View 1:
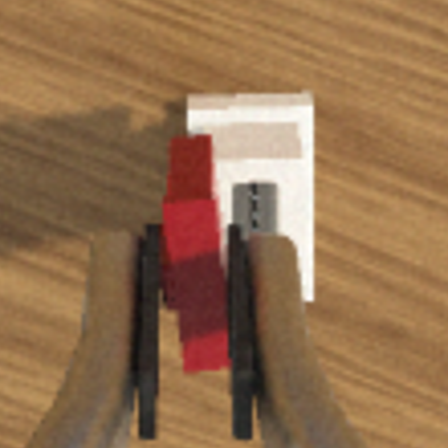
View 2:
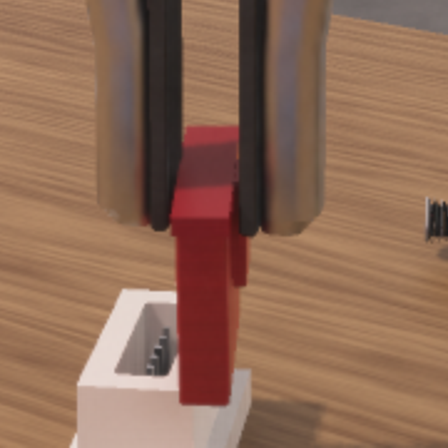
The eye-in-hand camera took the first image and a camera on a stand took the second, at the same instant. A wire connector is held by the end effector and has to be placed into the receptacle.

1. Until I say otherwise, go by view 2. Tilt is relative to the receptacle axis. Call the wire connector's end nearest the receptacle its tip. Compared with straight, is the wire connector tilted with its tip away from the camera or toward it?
It's tilted with its tip away from the camera.

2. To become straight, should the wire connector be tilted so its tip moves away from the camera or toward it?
It should be tilted so its tip moves toward the camera.

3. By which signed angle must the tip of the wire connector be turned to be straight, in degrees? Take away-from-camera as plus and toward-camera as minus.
-7°

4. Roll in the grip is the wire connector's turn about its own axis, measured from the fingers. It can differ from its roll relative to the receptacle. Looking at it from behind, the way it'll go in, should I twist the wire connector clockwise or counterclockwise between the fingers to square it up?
clockwise

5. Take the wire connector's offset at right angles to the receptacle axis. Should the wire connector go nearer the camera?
No

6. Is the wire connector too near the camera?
Yes

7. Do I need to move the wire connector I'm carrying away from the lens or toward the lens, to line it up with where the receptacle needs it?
I need to move it away from the lens.

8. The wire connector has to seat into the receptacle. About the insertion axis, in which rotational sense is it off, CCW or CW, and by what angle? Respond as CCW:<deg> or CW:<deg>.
CCW:5

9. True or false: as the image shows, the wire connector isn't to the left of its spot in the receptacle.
True

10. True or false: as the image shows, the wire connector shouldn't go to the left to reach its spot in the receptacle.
False

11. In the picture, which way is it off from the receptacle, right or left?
right
